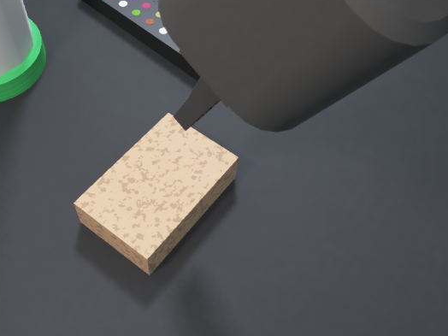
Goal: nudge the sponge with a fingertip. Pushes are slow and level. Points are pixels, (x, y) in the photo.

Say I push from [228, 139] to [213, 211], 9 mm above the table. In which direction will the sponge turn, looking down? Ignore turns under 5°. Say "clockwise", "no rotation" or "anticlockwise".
clockwise
